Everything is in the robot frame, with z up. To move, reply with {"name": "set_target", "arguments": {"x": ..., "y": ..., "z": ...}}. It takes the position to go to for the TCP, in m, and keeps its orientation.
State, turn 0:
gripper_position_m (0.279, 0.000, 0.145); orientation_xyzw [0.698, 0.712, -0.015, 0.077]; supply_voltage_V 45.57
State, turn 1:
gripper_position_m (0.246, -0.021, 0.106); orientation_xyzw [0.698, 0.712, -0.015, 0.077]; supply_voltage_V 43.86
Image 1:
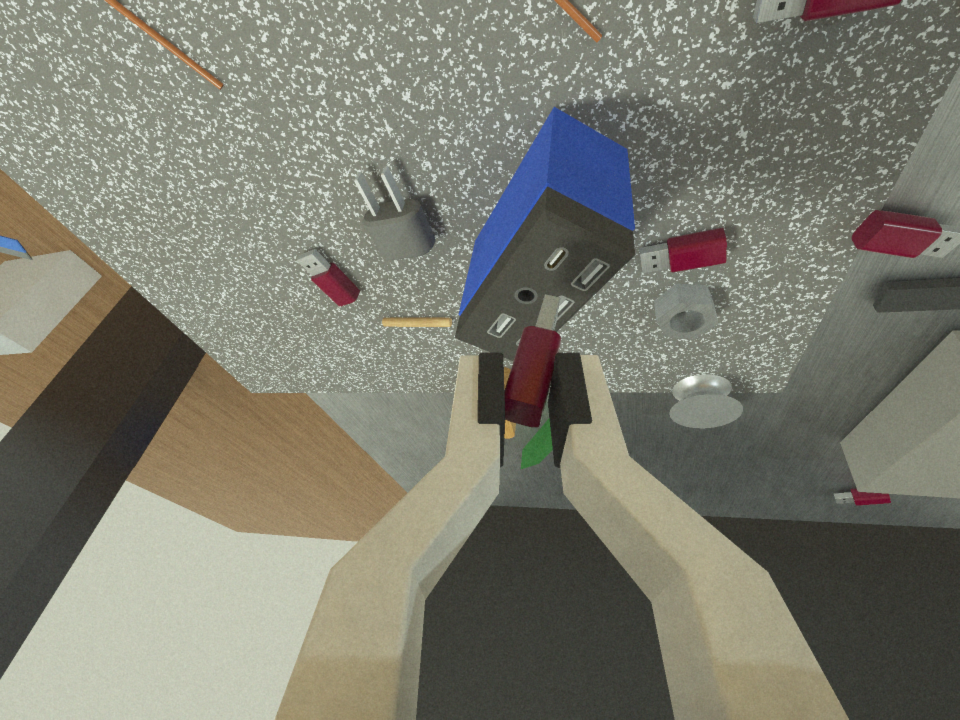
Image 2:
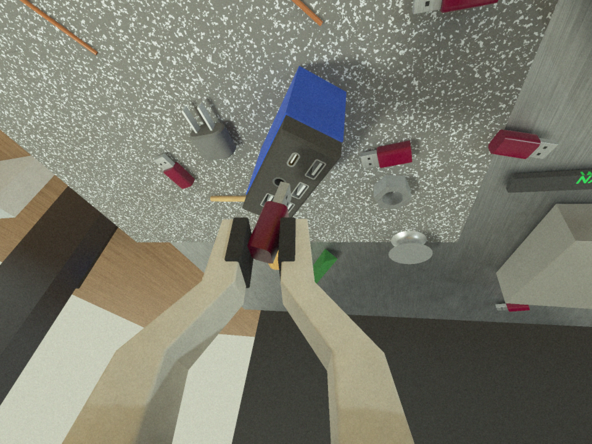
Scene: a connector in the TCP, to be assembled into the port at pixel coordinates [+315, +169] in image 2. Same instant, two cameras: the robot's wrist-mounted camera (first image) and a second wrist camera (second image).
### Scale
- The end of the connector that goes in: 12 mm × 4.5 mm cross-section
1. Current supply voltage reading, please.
43.86 V
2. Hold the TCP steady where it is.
{"name": "set_target", "arguments": {"x": 0.246, "y": -0.021, "z": 0.106}}
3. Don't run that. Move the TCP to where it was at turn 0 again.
{"name": "set_target", "arguments": {"x": 0.279, "y": 0.000, "z": 0.145}}
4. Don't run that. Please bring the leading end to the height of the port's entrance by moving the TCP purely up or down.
{"name": "set_target", "arguments": {"x": 0.246, "y": -0.021, "z": 0.087}}
